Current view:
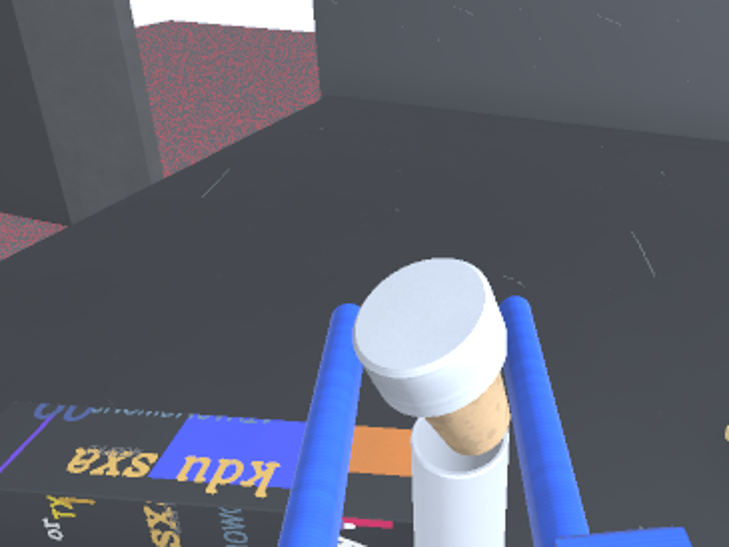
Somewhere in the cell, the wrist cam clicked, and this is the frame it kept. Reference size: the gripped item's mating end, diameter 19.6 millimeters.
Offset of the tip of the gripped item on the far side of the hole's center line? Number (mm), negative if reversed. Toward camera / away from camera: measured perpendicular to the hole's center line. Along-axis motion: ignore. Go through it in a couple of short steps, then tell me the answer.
Bottom at [476, 420], hole at [460, 433]
Gap along the axis ≈ 6.4 mm
Pushed straight in, it lands at [475, 442]
Its miss has a component of 8.5 px toward the camera
Scale that way ≈ 3.64 px/mm
Offset = 8.5 / 3.64 = 2.3 mm
Answer: -2.3

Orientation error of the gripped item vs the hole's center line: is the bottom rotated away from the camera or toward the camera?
away

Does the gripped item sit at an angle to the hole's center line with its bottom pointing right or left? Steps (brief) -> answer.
Bottom at [476, 420]
30 mm back along its center line: [433, 336]
If it were straight, that would be at [478, 308]
The difference has a component of 43.6 px left
At about 5.03 px/mm, that's 43.6 / 5.03 = 8.7 mm
Its tail end leans asin(8.7 / 30) = 17° that way, so its bottom points right
Answer: right

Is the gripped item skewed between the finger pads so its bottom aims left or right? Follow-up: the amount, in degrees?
right, 18°

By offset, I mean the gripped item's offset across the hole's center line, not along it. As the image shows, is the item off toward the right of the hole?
Yes

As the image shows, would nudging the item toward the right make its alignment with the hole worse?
Yes
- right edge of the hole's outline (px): [503, 433]
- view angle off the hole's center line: 42°
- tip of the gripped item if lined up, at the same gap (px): [460, 412]
